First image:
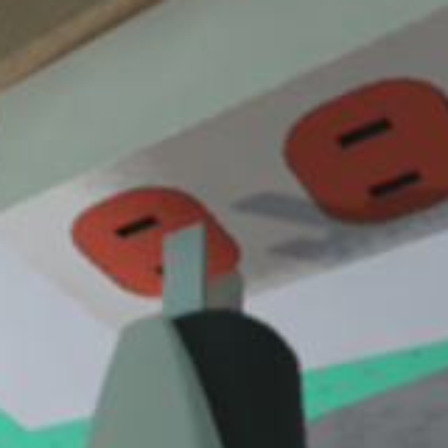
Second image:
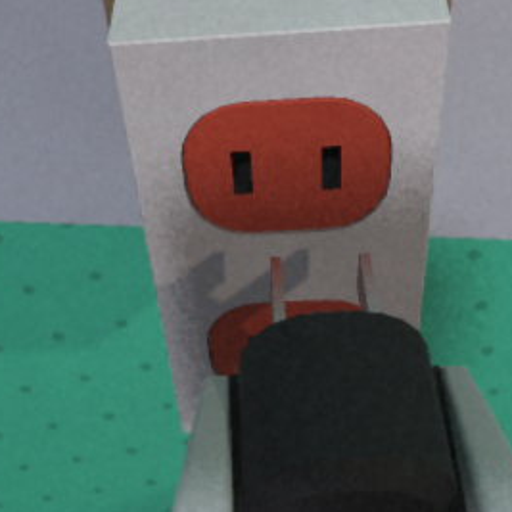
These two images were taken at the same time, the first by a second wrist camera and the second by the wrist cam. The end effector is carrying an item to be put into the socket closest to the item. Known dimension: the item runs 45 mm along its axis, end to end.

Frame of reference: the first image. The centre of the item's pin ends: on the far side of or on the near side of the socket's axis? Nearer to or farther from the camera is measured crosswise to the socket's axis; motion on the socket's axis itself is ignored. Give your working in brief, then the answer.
The first image: tip at [204, 253], socket at [156, 247]
The second image: tip at [318, 269], socket at [286, 170]
Let g be the gap along the axis, d the offset away from the first image's camera, and s the offset to the right in the first image
s ≈ 7.7 mm
In the first image it looks 1.1 mm out along the axis: 0.79 g + 0.62 d - 0.02 s = 1.1
In the second image it looks 14.2 mm out along the axis: 0.62 g - 0.39 d + 0.68 s = 14.2
Solving: g = 8.7 mm, d = -9.1 mm
Answer: Near side

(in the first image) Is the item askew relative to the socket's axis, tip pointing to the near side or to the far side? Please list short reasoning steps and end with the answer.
If it were straight, the item would be seen about 52° from end-on
It's seen about 51° from end-on
Its tail end leans 52 - 51 = 1° to the near side, so its tip points to the far side
Answer: Far side

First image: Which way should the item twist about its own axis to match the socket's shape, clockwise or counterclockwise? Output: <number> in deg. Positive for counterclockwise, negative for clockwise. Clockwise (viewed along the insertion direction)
2

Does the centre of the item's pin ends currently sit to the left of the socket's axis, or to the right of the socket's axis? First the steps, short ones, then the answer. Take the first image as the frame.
Tip at [204, 253], socket at [156, 247]
Gap along the axis ≈ 8.8 mm
Pushed straight in, it lands at [203, 210]
Its miss has a component of 46.7 px right
Scale that way ≈ 6.1 px/mm
Offset = 46.7 / 6.1 = 7.7 mm
Answer: Right
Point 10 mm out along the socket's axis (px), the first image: [156, 295]
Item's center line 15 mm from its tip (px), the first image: [205, 333]
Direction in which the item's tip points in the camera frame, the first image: [0.06, -0.85, 0.53]
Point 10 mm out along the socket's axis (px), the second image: [288, 217]
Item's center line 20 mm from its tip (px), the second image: [331, 374]
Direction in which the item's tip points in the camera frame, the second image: [-0.02, -0.76, 0.65]
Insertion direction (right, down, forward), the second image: [0.02, -0.76, 0.65]
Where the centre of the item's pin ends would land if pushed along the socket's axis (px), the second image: [316, 228]
